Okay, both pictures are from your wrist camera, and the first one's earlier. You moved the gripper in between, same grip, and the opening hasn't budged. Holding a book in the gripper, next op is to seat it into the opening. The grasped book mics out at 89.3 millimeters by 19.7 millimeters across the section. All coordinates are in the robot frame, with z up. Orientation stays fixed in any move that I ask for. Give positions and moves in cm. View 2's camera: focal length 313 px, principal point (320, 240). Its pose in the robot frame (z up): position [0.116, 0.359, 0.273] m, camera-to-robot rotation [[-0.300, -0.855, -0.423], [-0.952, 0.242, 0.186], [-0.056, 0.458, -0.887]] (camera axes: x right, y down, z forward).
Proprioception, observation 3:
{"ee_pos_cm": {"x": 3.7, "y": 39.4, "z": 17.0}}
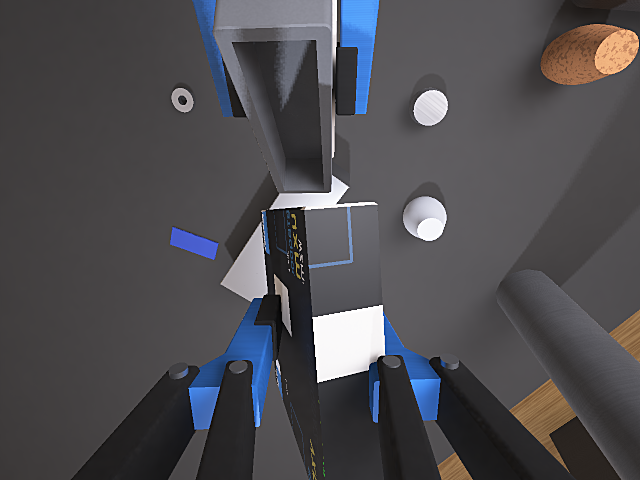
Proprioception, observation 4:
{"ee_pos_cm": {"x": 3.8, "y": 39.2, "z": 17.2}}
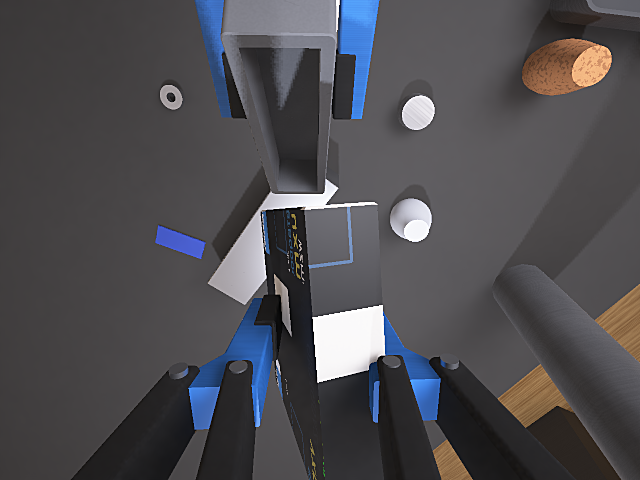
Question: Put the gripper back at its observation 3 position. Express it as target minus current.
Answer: {"x": -0.1, "y": 0.2, "z": -0.2}
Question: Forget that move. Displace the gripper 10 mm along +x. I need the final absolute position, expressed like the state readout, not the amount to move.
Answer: {"x": 4.8, "y": 39.2, "z": 17.2}
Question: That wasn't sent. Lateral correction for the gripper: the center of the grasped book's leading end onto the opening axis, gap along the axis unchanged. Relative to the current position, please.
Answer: {"x": 0.4, "y": 0.2, "z": 0.4}
